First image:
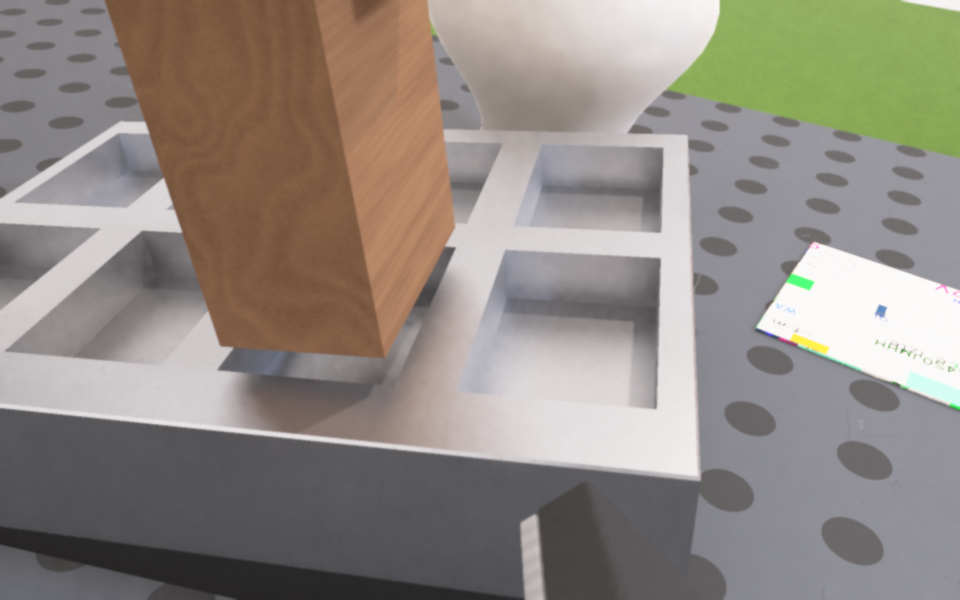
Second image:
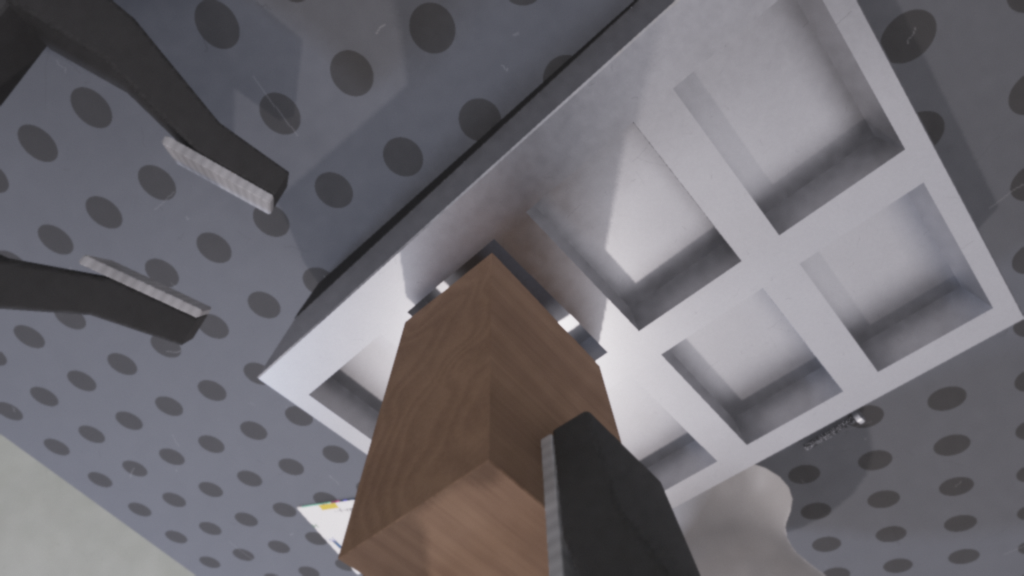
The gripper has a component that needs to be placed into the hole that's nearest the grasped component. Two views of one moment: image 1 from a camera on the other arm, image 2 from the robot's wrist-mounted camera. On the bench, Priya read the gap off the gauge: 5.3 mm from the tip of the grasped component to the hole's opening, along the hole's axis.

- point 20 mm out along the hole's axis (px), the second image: (509, 376)
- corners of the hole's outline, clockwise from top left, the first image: (315, 239), (456, 247), (393, 386), (216, 370)
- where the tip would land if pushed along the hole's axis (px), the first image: (352, 304)
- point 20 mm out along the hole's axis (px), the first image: (333, 213)
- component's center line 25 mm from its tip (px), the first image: (324, 164)
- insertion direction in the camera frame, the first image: [0.05, 0.84, 0.55]
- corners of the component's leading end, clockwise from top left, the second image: (405, 321), (492, 252), (599, 365), (515, 421)
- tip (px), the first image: (349, 281)
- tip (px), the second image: (505, 344)
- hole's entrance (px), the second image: (509, 332)
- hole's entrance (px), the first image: (348, 302)
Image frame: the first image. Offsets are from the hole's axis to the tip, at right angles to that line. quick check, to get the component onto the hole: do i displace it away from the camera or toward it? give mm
away from the camera, 1.0 mm
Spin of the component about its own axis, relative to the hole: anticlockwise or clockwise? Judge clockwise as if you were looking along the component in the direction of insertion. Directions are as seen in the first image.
clockwise
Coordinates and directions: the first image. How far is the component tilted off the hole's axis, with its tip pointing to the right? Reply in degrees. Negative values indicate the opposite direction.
2
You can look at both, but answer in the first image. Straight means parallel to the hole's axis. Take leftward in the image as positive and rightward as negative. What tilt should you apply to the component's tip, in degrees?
2°
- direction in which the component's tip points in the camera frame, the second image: [-0.03, -0.46, 0.89]
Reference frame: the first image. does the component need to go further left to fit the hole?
yes
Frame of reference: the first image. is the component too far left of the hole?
no
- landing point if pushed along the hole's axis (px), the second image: (505, 333)
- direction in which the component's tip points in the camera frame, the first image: [0.09, 0.84, 0.54]
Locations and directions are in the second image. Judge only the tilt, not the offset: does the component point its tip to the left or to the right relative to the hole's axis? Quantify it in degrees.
1° left
